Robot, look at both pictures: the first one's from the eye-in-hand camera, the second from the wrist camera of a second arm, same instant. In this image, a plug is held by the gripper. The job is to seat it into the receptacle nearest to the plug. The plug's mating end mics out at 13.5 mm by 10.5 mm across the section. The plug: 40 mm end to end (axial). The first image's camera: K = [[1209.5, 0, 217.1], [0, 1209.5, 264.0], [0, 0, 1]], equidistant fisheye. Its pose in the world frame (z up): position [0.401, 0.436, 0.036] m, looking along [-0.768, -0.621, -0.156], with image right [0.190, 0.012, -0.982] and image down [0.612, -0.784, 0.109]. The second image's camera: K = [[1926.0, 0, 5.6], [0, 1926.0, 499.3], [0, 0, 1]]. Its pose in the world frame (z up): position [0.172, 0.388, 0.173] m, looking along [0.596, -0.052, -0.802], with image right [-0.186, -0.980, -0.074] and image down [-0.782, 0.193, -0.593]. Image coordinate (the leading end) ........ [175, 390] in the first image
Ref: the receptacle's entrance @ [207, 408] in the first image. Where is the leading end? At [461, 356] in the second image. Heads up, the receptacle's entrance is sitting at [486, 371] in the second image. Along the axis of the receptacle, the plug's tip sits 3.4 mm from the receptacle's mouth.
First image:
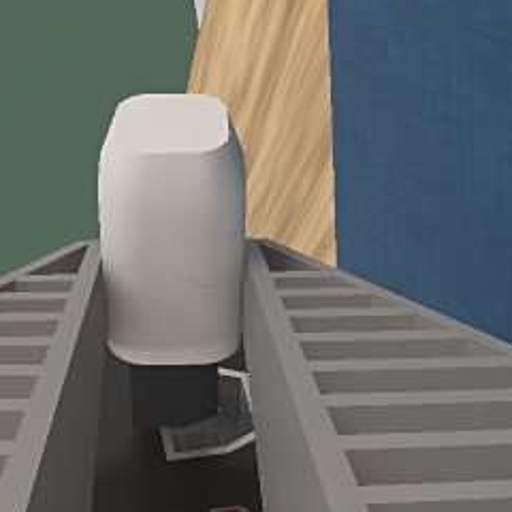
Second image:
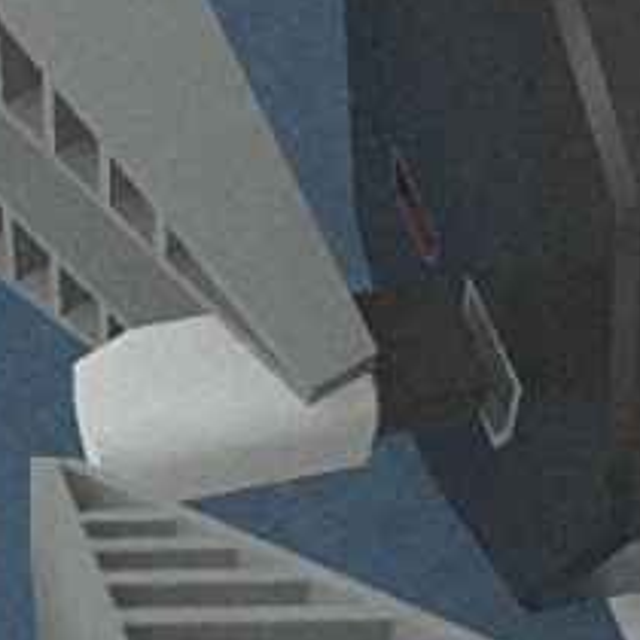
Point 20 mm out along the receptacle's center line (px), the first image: [208, 288]
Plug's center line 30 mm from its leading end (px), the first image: [172, 196]
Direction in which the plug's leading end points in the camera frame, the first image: [-0.01, 0.78, 0.62]
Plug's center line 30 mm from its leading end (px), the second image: [178, 411]
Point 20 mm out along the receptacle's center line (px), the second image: [301, 407]
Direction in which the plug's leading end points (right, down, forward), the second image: [0.98, -0.19, 0.05]
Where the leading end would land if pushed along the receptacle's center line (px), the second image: [493, 350]
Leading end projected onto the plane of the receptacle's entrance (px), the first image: [175, 409]
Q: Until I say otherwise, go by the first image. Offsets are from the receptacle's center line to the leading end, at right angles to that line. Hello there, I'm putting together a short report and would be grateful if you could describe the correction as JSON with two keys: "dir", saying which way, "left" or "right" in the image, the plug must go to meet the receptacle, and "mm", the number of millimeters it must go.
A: {"dir": "right", "mm": 4.1}
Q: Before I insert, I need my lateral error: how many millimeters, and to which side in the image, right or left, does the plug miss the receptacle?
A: 4.1 mm, left
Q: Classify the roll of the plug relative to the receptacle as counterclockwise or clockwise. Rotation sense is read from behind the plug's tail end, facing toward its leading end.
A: Clockwise
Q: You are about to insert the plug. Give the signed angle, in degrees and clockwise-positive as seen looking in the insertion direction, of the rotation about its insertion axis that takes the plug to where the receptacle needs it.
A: -9°
